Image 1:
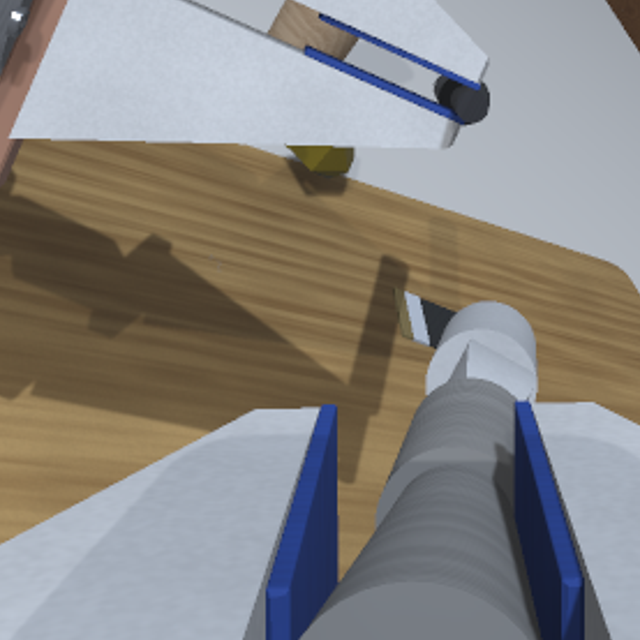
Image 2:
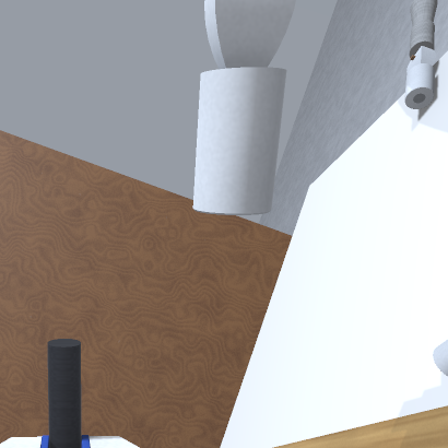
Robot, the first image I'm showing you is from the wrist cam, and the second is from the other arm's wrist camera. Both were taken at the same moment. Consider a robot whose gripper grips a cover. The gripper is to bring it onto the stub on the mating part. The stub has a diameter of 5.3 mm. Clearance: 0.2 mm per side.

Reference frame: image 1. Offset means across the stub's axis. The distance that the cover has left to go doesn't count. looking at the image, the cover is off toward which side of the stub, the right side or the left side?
the right side
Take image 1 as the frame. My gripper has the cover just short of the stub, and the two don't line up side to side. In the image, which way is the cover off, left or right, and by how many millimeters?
Right, 1.3 mm
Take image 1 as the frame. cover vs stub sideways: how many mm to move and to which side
1.3 mm, left
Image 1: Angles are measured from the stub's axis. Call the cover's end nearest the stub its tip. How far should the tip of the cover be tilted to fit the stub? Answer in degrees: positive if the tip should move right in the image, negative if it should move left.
-6°
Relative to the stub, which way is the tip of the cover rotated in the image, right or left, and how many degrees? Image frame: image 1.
Right, 6 degrees
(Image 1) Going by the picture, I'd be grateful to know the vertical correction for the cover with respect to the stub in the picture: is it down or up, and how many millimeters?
Up, 33.5 mm
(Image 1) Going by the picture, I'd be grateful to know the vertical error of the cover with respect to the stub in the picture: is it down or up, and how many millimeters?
Down, 33.5 mm
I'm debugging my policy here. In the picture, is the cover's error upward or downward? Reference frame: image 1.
Downward
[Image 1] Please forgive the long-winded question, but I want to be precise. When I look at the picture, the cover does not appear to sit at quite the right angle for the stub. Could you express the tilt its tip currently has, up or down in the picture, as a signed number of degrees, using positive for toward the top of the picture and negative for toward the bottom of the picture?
-4°
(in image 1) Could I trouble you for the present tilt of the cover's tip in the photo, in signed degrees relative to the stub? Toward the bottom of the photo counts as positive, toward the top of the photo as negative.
+4°
